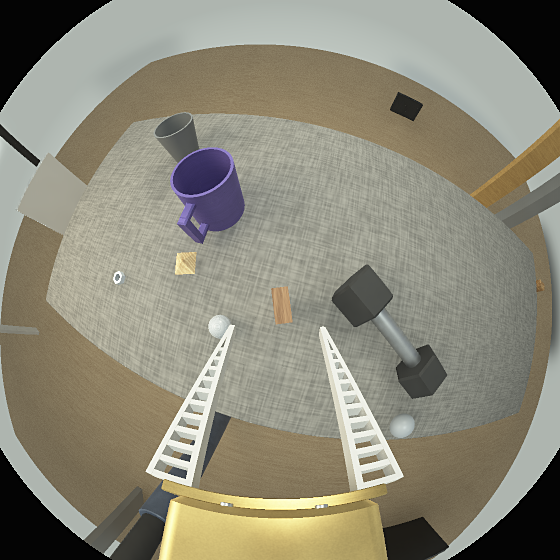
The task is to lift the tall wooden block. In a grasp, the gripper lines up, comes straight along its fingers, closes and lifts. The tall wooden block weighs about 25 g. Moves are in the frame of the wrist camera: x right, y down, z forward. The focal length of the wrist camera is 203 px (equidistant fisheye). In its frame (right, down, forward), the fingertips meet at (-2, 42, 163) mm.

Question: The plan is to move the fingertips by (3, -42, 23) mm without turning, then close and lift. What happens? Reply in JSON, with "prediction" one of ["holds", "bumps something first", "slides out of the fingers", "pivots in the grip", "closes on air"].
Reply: {"prediction": "holds"}
